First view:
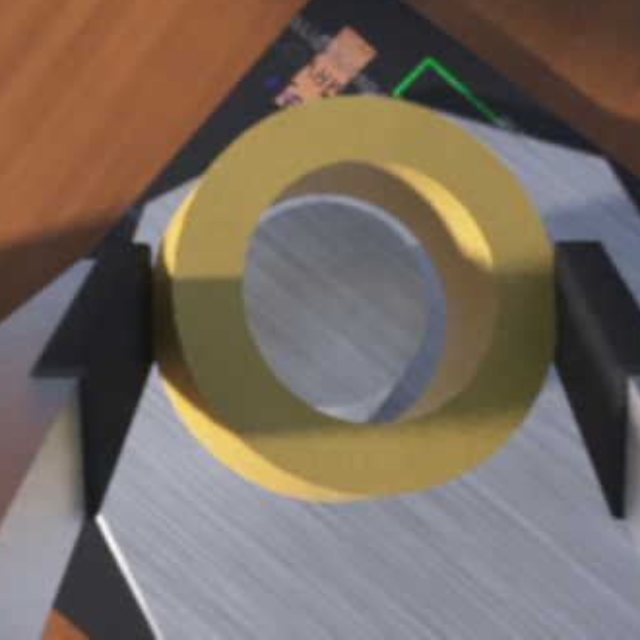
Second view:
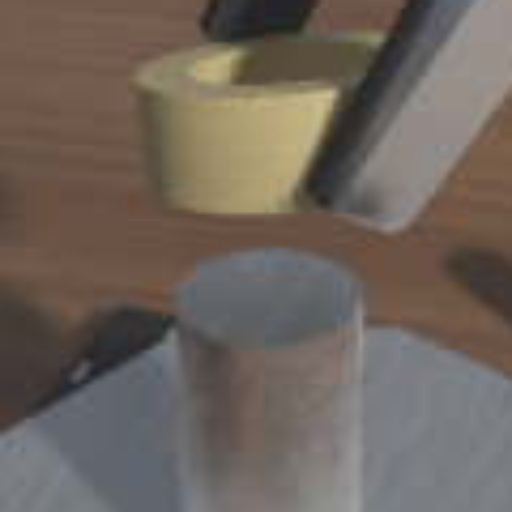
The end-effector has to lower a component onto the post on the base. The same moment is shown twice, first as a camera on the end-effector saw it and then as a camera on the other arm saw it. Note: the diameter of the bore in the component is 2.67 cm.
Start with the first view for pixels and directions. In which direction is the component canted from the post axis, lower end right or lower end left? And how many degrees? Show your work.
Lower end at (331, 313)
10 mm back along its center line: (358, 297)
If it were straight, that would be at (335, 297)
The difference has a component of 23.4 px right
At about 9.74 px/mm, that's 23.4 / 9.74 = 2.4 mm
Its top leans asin(2.4 / 10) = 14° that way, so its lower end points left
Answer: 14 deg left
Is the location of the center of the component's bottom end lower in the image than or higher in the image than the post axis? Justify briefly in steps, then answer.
Lower end at (331, 313), post at (324, 303)
Gap along the axis ≈ 18.1 mm
Pushed straight on, it lands at (326, 337)
Its miss has a component of 34.6 px toward the bottom of the picture
Scale that way ≈ 8.17 px/mm
Offset = 34.6 / 8.17 = 4.2 mm
Answer: lower
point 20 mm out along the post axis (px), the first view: (330, 271)
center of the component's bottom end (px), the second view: (298, 172)
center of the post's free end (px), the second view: (269, 296)
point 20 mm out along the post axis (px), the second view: (267, 165)
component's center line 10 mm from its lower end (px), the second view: (291, 99)
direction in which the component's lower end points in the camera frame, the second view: [0.06, 0.98, 0.19]
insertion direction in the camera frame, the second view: [-0.04, 0.92, 0.40]
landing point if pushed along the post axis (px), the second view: (298, 289)
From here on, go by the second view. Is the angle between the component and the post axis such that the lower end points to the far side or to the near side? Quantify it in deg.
13 deg to the near side
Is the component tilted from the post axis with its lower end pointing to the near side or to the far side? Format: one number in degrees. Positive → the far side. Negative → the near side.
-13
